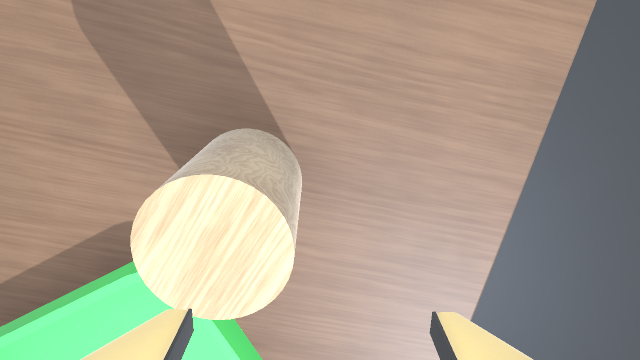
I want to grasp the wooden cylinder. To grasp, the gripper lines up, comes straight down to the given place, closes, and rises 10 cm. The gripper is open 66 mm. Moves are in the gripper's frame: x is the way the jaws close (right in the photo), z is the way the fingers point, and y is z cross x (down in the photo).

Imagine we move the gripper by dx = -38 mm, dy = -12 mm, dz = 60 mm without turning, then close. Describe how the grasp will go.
It's held firmly, and lifts cleanly.

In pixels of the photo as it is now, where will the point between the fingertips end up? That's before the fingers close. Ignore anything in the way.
(221, 199)
